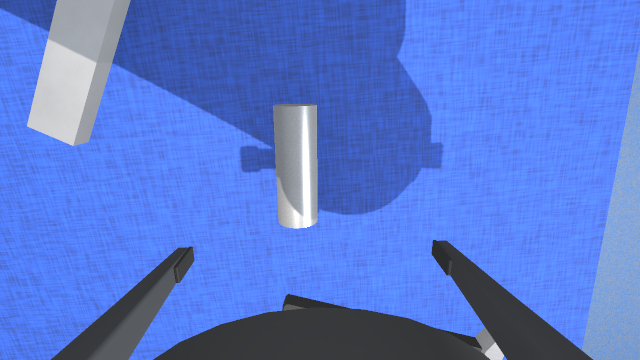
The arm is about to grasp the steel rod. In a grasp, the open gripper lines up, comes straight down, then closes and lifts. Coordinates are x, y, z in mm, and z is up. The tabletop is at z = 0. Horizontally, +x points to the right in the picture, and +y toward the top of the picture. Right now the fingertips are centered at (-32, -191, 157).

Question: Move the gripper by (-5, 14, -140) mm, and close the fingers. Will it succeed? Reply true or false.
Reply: true

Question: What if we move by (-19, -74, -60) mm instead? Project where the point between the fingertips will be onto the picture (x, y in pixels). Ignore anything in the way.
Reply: (286, 301)

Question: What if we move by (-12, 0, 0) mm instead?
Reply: (287, 250)
